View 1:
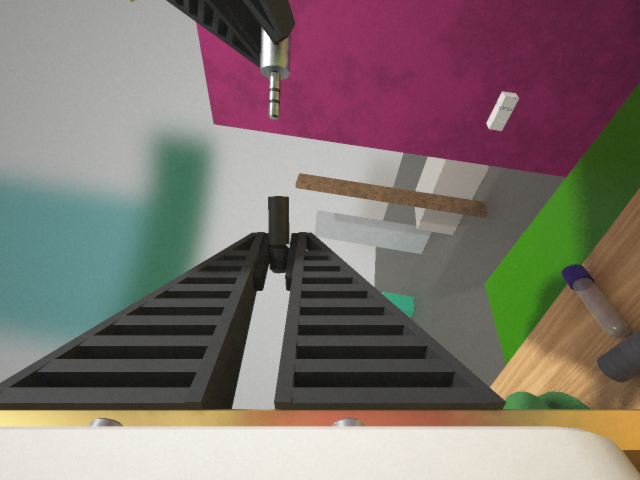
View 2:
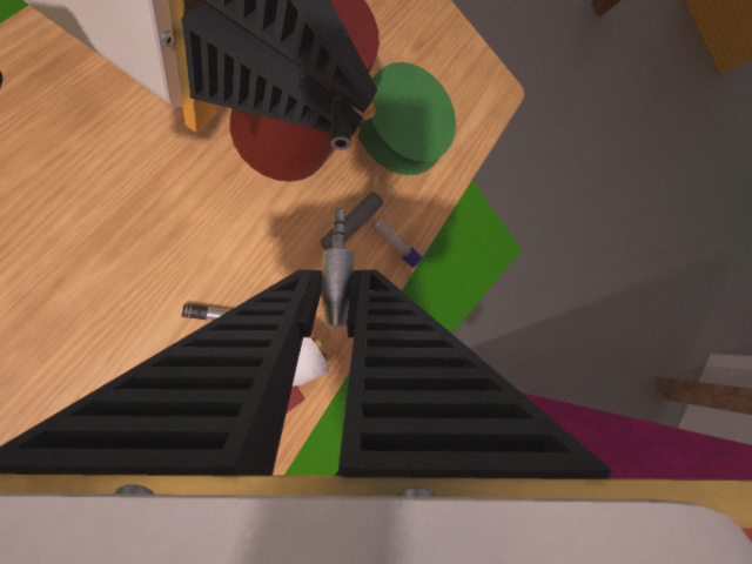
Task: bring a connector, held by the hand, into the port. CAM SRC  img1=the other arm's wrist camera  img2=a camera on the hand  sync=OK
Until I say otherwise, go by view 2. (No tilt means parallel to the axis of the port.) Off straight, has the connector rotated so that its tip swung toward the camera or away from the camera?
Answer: Toward the camera

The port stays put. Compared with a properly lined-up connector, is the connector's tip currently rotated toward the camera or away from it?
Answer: The tip is rotated 2° toward the camera.
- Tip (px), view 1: (274, 118)
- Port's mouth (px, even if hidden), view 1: (278, 197)
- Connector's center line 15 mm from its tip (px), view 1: (275, 69)
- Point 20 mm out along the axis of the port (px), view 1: (277, 133)
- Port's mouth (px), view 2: (340, 143)
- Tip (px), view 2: (339, 210)
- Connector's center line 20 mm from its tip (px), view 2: (338, 272)
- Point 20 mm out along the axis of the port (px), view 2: (340, 198)
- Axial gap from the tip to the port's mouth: 24.7 mm
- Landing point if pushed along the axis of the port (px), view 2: (340, 141)
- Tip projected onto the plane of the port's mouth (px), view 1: (275, 197)

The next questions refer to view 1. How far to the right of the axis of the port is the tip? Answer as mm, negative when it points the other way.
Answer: -0.9

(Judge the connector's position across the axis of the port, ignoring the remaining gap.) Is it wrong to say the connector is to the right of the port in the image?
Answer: Yes
